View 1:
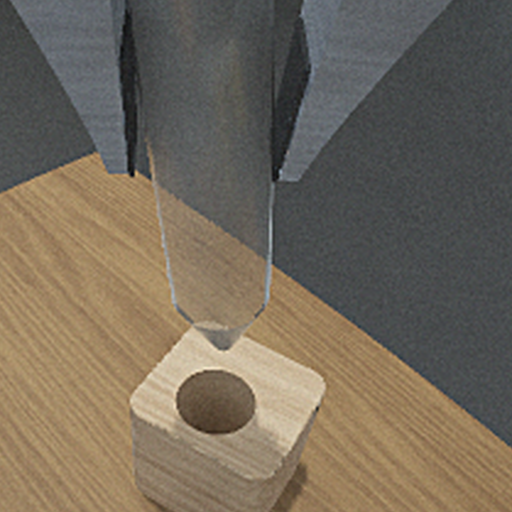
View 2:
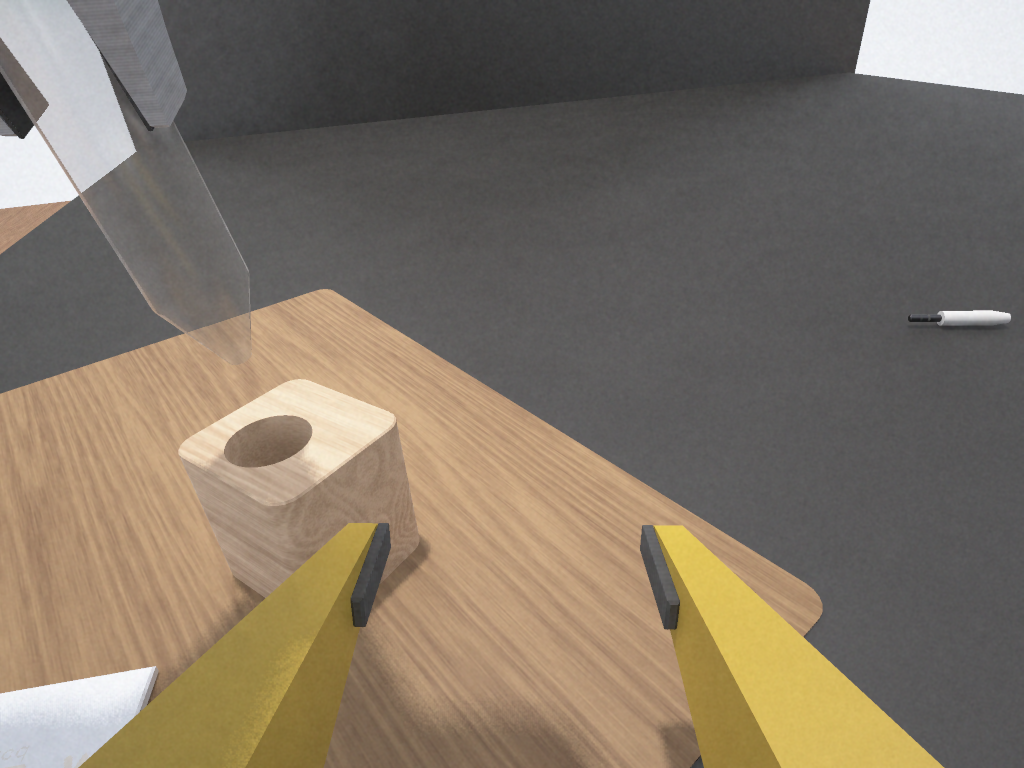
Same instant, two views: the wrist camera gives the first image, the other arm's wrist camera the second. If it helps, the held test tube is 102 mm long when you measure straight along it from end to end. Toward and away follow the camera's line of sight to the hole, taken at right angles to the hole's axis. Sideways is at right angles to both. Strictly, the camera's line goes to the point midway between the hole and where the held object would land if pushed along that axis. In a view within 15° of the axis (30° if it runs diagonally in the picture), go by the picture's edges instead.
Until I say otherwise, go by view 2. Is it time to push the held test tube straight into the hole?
Not yet. Tilt the held test tube's tail end 9° right, pivoting on its leading end. Then push it straight in.
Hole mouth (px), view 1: x=215, y=400
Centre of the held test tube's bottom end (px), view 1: x=223, y=341
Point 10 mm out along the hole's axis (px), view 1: x=218, y=379
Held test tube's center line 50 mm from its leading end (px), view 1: x=213, y=188
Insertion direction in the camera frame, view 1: [-0.03, 0.66, 0.75]
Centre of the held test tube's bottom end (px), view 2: x=240, y=358
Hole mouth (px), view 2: x=269, y=439
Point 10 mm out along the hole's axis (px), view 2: x=258, y=409
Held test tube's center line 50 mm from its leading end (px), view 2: x=128, y=159
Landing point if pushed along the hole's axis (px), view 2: x=268, y=440
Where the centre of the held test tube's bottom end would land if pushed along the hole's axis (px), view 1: x=215, y=401

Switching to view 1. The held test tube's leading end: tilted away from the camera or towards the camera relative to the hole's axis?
Away

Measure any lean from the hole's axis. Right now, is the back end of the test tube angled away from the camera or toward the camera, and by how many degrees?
Toward the camera, 7 degrees
